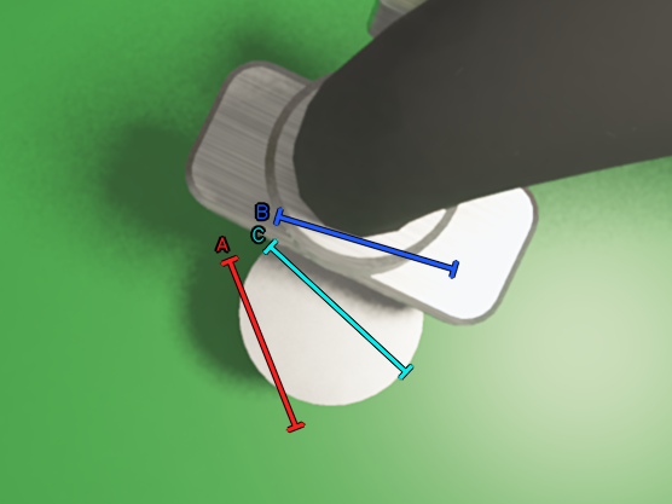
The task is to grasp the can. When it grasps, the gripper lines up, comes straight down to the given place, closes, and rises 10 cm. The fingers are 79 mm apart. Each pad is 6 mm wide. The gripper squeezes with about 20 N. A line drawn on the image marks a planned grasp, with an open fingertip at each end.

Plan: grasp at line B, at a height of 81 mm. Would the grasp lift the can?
No
